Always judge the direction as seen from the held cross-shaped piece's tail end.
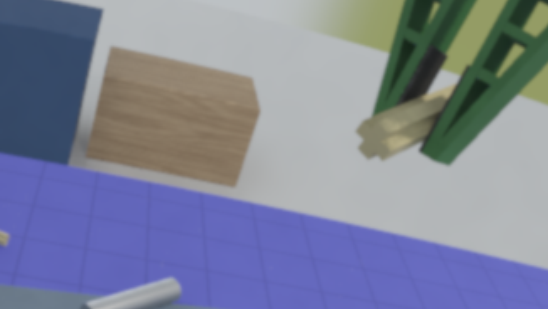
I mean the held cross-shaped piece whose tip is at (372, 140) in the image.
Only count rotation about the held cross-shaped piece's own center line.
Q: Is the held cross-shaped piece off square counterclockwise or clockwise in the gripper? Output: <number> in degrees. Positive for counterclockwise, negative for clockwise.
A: 18
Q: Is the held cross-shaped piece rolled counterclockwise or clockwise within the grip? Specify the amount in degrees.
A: counterclockwise, 18 deg
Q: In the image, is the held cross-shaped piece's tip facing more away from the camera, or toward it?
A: toward
